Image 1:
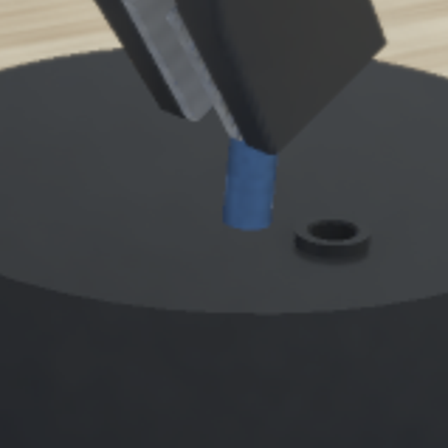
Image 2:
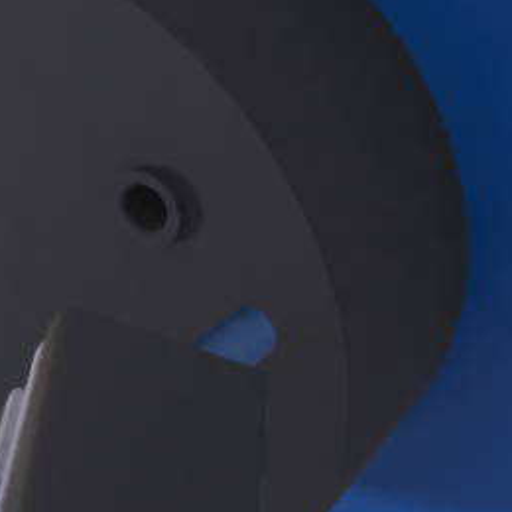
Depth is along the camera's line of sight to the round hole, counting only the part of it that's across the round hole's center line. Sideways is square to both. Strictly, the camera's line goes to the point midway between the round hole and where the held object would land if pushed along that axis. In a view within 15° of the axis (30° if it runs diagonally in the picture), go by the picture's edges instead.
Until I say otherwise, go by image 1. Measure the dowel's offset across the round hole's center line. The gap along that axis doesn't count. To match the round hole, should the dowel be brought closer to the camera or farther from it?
Farther

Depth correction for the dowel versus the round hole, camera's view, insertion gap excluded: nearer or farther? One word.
farther

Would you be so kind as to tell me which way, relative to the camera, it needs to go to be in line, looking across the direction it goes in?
Away from the camera

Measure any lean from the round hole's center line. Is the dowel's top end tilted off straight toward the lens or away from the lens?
Away from the lens, 4 degrees.

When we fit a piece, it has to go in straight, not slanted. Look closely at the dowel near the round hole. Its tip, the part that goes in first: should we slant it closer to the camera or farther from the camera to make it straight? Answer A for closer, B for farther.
B

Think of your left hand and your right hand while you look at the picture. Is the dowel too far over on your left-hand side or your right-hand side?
It's too far over on the left-hand side.
